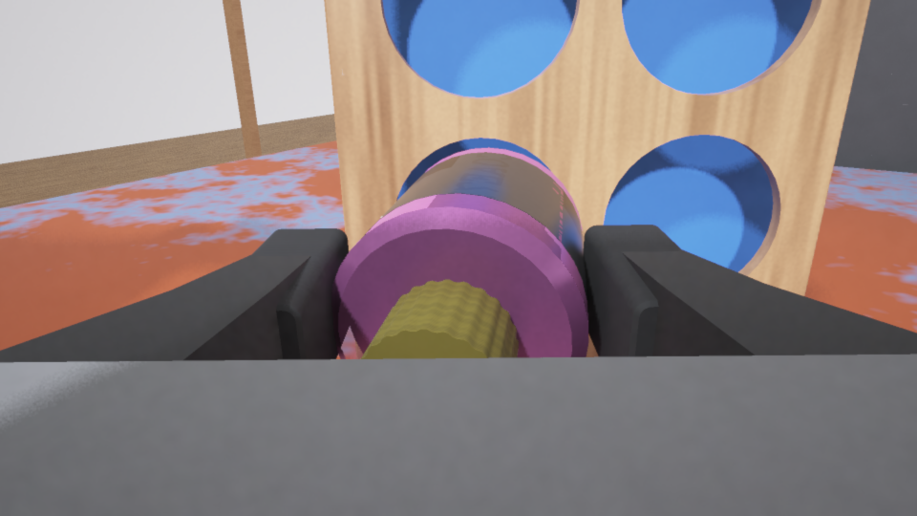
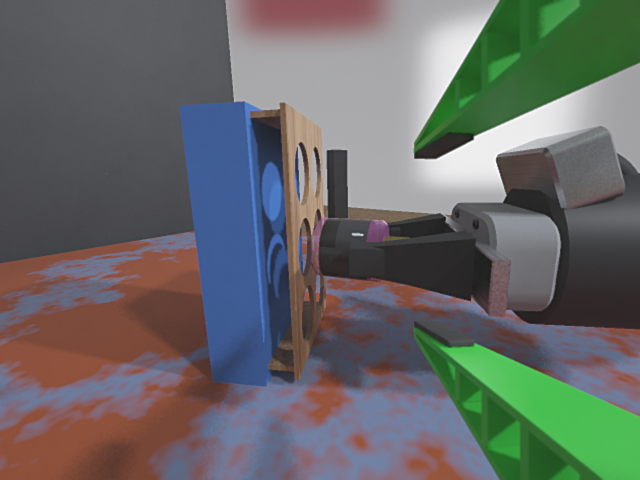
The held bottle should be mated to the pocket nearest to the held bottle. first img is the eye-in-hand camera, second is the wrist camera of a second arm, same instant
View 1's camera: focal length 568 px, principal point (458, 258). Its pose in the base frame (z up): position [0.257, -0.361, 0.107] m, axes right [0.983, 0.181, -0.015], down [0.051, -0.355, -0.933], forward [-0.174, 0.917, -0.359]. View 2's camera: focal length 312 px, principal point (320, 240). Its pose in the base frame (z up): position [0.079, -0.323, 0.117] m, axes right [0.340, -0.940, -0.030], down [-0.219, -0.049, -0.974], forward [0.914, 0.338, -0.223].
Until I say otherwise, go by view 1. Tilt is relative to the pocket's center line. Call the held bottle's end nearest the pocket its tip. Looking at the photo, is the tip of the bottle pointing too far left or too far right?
It's pointing too far right.
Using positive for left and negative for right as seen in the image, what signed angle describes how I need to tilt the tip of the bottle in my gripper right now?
10°
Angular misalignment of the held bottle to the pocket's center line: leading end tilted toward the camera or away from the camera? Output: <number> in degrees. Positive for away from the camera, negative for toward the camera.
0
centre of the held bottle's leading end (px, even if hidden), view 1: (490, 235)
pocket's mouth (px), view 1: (480, 225)
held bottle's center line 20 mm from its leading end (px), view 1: (473, 280)
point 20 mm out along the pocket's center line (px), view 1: (484, 262)
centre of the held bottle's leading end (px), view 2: (318, 246)
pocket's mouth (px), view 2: (305, 247)
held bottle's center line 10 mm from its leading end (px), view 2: (335, 247)
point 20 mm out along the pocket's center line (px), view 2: (340, 247)
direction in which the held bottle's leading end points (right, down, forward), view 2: [-0.94, -0.07, 0.33]
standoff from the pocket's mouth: 7.5 mm
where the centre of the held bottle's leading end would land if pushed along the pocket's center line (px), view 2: (306, 246)
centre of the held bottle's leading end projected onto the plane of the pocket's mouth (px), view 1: (488, 223)
